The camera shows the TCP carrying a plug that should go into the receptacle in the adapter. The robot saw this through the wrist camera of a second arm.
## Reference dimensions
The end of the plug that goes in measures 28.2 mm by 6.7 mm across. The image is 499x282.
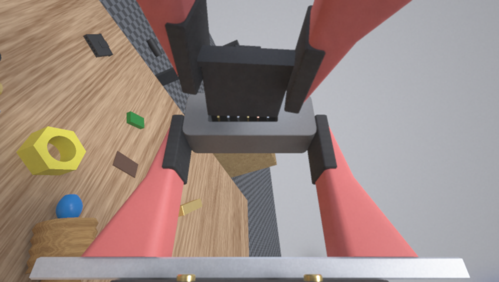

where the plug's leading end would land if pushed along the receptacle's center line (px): [243, 113]
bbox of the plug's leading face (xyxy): [207, 102, 277, 117]
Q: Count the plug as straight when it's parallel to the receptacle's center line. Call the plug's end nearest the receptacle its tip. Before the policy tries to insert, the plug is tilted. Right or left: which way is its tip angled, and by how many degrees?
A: Left, 4 degrees
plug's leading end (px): [243, 110]
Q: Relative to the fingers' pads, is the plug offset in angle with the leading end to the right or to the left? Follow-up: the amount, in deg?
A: 0°
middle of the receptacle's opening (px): [243, 114]
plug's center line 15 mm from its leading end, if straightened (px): [242, 83]
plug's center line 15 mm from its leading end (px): [245, 84]
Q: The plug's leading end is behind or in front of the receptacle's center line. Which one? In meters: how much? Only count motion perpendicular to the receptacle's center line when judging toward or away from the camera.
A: behind, 0.0004 m
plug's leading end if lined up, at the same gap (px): [242, 110]
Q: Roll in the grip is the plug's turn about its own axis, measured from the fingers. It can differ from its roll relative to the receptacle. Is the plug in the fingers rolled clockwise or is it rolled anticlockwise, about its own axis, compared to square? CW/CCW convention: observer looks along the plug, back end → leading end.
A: anticlockwise
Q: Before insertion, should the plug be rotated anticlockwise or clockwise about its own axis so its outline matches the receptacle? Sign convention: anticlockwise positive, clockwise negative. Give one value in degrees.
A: -1
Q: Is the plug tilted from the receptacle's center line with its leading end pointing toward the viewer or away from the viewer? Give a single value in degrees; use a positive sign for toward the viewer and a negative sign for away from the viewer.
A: 0
